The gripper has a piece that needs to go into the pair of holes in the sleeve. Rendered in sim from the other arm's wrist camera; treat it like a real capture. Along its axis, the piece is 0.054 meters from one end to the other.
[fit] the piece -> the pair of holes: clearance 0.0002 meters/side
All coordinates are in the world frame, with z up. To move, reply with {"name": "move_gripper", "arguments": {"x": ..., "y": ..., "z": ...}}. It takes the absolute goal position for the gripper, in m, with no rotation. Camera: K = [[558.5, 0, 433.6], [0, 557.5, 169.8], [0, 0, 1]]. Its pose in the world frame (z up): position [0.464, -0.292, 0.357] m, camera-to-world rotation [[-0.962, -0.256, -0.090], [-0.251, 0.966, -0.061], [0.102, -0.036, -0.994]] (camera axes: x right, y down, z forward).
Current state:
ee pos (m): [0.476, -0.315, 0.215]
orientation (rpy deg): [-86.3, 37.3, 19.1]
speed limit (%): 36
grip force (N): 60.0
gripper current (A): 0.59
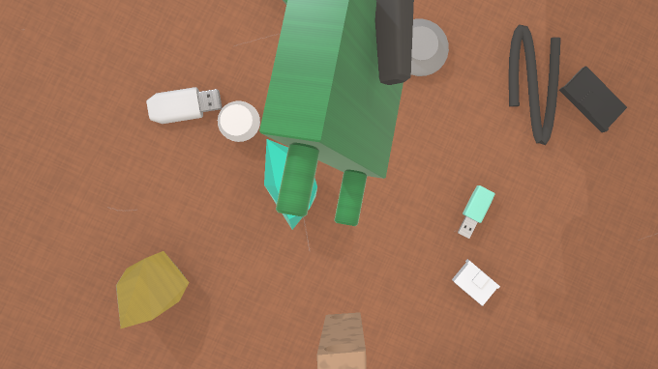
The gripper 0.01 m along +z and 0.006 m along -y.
{"name": "move_gripper", "arguments": {"x": 0.476, "y": -0.321, "z": 0.225}}
